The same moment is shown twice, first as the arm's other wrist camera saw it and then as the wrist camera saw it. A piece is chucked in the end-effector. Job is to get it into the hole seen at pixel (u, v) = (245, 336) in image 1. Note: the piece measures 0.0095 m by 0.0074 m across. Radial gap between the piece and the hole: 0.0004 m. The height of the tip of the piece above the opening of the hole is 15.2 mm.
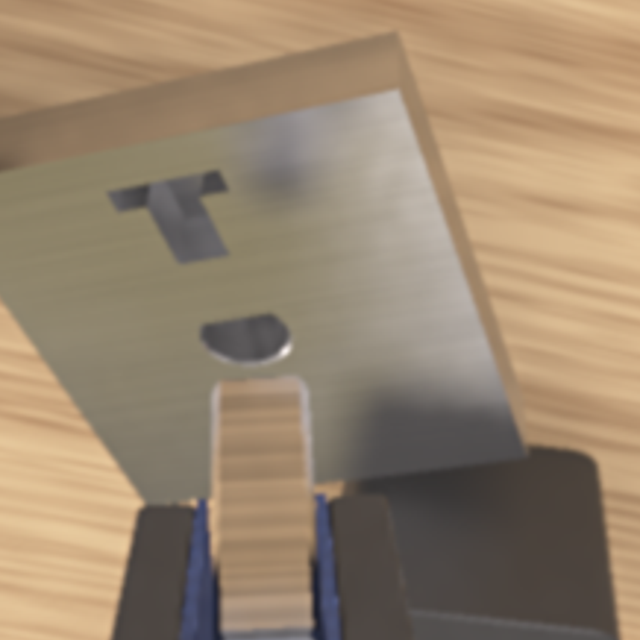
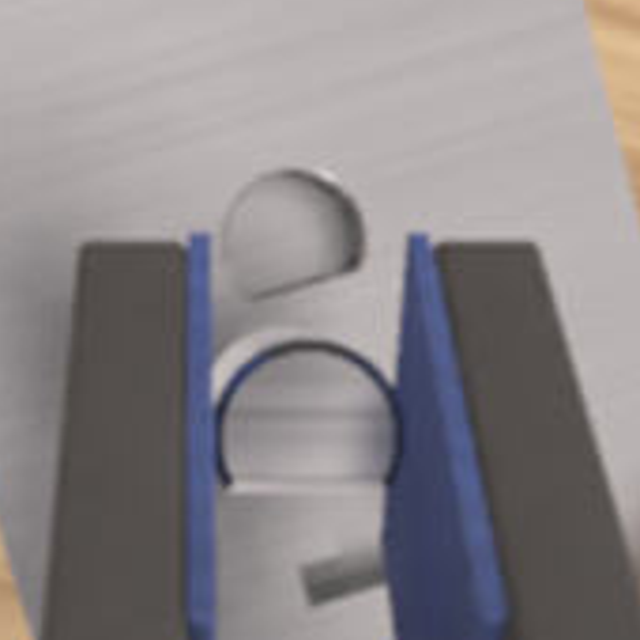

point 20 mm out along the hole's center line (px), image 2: [346, 233]
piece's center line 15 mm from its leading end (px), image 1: [264, 522]
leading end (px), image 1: [260, 390]
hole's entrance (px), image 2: [295, 242]
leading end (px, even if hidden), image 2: [279, 402]
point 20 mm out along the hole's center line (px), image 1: [229, 488]
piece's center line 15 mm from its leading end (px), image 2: [293, 419]
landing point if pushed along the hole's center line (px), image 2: [249, 388]
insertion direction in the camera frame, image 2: [-0.09, -0.09, 0.99]
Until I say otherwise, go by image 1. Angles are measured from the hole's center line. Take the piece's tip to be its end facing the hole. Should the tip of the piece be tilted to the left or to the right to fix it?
The tip should be tilted to the right.
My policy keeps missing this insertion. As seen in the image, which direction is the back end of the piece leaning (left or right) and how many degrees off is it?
Right, 5 degrees
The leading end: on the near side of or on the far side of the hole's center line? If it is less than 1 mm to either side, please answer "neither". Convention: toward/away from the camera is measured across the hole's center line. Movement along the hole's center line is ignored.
near side
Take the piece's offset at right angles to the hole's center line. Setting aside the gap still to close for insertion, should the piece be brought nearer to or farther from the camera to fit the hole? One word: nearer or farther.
farther
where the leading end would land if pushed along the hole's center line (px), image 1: [270, 276]
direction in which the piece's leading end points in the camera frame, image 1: [-0.03, -0.69, 0.72]
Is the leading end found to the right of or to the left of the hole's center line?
right
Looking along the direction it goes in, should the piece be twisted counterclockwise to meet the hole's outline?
Yes.
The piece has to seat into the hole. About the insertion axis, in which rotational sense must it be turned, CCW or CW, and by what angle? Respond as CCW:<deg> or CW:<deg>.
CCW:16
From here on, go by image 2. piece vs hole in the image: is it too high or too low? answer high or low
low
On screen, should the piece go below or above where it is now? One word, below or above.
above
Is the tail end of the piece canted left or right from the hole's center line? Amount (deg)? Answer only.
5° left
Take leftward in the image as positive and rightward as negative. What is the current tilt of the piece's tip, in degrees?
-5°
